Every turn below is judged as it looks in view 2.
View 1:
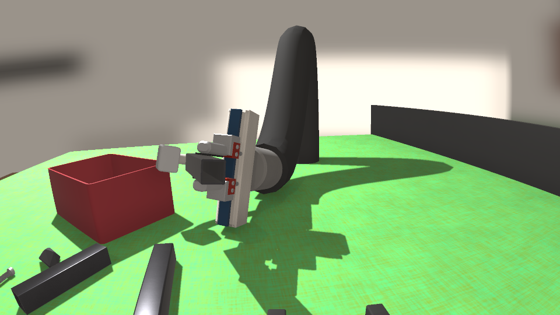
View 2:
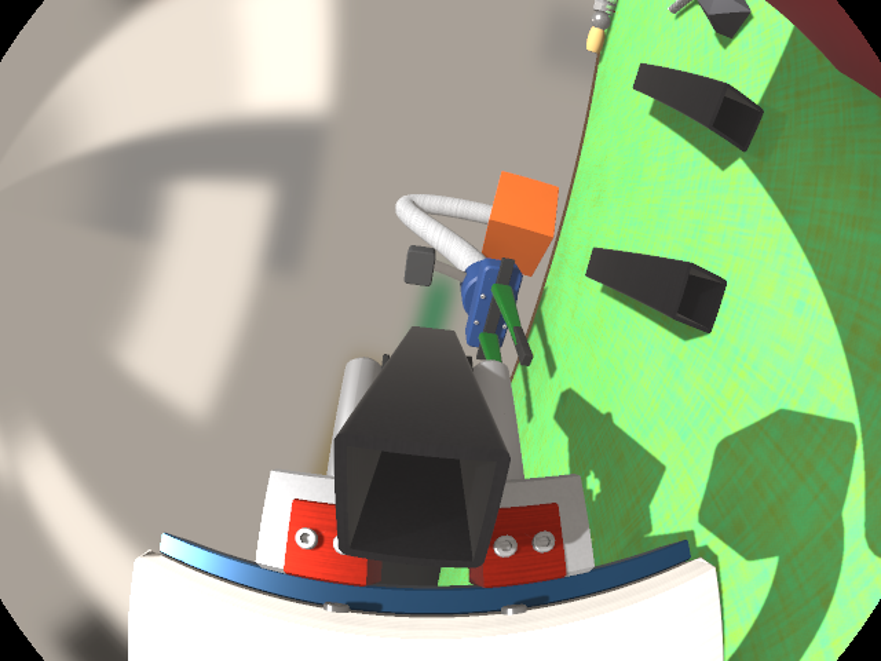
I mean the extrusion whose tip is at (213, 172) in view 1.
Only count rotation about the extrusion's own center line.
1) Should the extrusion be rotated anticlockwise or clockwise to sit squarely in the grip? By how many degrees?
anticlockwise, 5°
